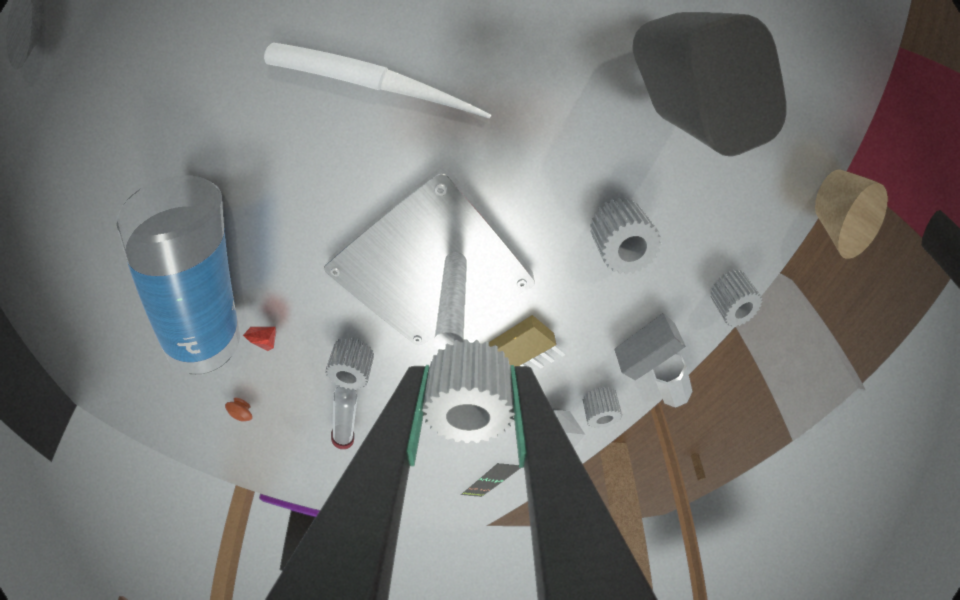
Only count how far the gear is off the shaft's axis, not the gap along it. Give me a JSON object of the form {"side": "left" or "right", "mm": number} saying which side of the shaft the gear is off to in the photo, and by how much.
{"side": "right", "mm": 8}
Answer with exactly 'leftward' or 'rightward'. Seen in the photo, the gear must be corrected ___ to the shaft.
leftward
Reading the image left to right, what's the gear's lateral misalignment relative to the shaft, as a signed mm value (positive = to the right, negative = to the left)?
+8 mm
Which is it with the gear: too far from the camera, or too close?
Too far from the camera, 2 mm.
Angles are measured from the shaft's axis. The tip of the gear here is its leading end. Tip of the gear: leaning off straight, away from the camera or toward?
Away
